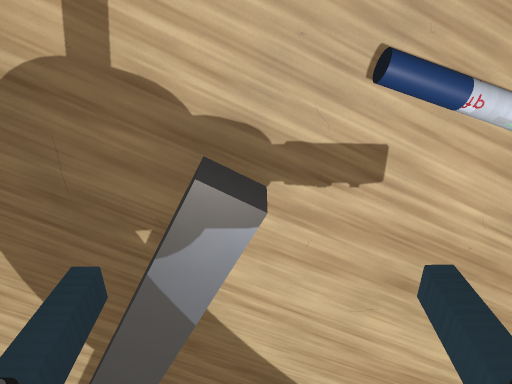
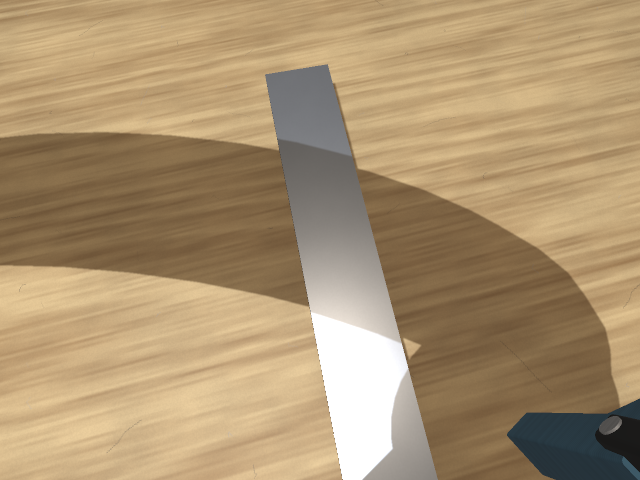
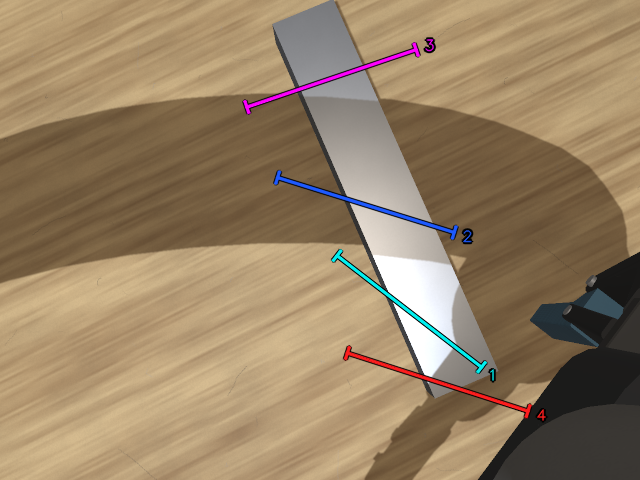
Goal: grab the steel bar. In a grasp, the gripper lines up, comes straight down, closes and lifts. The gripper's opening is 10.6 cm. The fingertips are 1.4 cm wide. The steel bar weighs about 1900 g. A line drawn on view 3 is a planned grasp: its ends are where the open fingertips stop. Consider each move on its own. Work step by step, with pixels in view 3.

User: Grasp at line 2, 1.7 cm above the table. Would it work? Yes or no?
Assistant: Open fingertips: [277, 177] and [454, 232]
Way in: clear.
The fingers overlap it by 1.1 cm from their tips.
They meet a corner or a slope.
That's too steep for friction to hold.
Answer: No

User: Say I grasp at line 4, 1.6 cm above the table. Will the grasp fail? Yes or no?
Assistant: Open fingertips: [347, 353] and [528, 411]
Way in: clear.
The fingers overlap it by 1.2 cm from their tips.
They meet a corner or a slope.
That's too steep for friction to hold.
Answer: Yes
